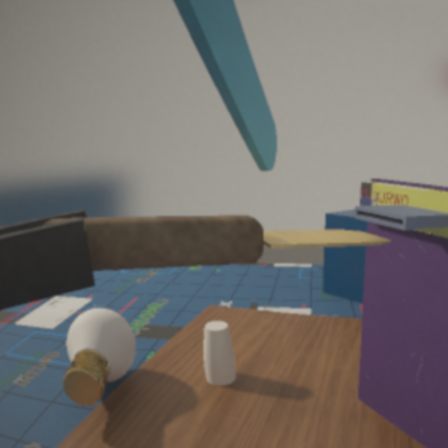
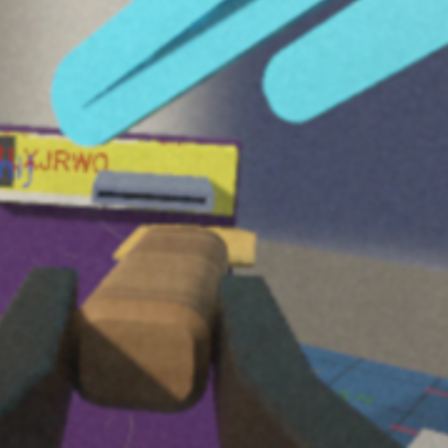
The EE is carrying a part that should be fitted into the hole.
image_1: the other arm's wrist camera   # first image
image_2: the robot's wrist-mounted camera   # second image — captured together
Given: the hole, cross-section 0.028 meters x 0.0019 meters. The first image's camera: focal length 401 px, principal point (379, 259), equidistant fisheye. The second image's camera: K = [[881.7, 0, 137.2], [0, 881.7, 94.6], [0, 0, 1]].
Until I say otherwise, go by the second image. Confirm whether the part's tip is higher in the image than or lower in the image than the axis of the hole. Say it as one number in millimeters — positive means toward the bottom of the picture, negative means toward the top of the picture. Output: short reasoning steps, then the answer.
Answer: Tip at (198, 228), hole at (152, 198)
Gap along the axis ≈ 10.5 mm
Pushed straight in, it lands at (196, 220)
Its miss has a component of 22.1 px toward the bottom of the picture
Scale that way ≈ 3.88 px/mm
Offset = 22.1 / 3.88 = 5.7 mm
So: 5.7
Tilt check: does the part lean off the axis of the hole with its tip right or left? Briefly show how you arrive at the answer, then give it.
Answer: Tip at (198, 228)
50 mm back along its center line: (180, 266)
If it were straight, that would be at (212, 279)
The difference has a component of 32.0 px left
At about 5.33 px/mm, that's 32.0 / 5.33 = 6.0 mm
Its back end leans asin(6.0 / 50) = 7° that way, so its tip points right
So: right
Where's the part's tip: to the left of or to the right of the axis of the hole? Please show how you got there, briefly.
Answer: Tip at (198, 228), hole at (152, 198)
Gap along the axis ≈ 10.5 mm
Pushed straight in, it lands at (196, 220)
Its miss has a component of 44.2 px right
Scale that way ≈ 3.91 px/mm
Offset = 44.2 / 3.91 = 11.3 mm
So: right
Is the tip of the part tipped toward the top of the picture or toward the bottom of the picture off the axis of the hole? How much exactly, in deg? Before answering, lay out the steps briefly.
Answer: Tip at (198, 228)
50 mm back along its center line: (180, 266)
If it were straight, that would be at (212, 279)
The difference has a component of 11.8 px toward the top of the picture
At about 5.27 px/mm, that's 11.8 / 5.27 = 2.2 mm
Its back end leans asin(2.2 / 50) = 3° that way, so its tip points toward the bottom of the picture
So: 3° down
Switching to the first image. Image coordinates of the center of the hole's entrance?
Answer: (378, 217)
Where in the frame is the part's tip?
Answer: (376, 236)
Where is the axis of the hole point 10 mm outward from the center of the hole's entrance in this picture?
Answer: (358, 218)
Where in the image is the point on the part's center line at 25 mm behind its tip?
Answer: (312, 237)
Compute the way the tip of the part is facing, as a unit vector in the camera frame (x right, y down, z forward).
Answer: [0.83, -0.04, 0.56]
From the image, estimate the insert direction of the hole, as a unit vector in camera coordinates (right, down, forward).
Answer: [0.76, -0.10, 0.64]
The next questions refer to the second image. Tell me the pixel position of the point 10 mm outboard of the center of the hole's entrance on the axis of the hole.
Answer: (152, 204)
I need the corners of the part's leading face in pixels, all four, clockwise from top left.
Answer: (161, 224), (236, 229), (236, 231), (161, 227)
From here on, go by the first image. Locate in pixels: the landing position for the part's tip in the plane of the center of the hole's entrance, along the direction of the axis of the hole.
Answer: (397, 234)
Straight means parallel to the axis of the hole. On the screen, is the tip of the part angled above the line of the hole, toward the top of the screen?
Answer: No
